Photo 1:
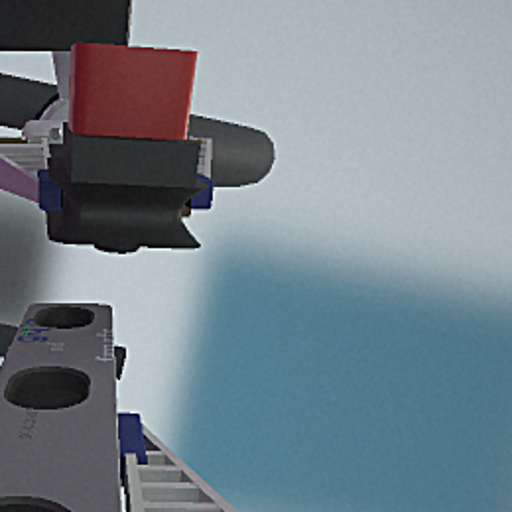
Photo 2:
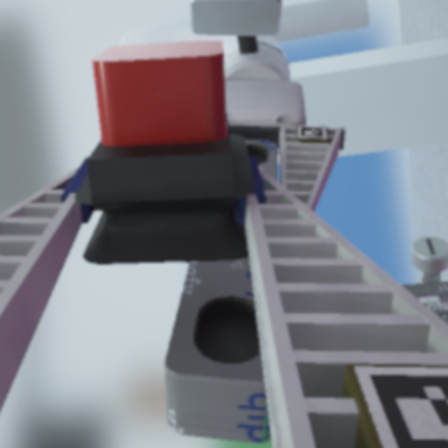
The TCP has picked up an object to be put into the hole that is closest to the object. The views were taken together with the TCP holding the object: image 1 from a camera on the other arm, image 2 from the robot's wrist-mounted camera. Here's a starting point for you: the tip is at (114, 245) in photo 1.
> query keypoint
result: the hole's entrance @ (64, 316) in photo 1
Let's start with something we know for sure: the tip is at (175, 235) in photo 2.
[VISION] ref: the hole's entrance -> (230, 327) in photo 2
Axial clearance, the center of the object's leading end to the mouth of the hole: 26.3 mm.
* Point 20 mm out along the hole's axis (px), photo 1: (63, 259)
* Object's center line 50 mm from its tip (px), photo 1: (129, 68)
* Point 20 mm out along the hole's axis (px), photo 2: (231, 271)
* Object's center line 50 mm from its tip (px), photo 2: (163, 66)
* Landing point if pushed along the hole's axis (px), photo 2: (178, 306)
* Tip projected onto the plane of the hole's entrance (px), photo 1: (112, 323)

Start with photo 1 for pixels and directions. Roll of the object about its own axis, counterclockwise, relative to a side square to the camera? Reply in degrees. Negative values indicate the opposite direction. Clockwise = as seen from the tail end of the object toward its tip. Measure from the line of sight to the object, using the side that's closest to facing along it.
8

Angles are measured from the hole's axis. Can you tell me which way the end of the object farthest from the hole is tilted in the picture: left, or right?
Right

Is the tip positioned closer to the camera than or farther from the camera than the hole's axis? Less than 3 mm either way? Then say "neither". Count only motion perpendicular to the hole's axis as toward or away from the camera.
Closer

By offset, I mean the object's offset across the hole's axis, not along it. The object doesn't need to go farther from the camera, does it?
Yes, it does.

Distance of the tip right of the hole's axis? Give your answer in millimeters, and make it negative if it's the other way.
16.9

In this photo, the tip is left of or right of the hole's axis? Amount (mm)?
Right, 16.9 mm

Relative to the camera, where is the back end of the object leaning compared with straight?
Toward the camera

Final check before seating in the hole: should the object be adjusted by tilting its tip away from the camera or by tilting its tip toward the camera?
It should be adjusted by tilting its tip 5° toward the camera.

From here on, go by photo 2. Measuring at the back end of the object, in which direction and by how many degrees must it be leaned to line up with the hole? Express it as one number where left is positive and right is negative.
-2°
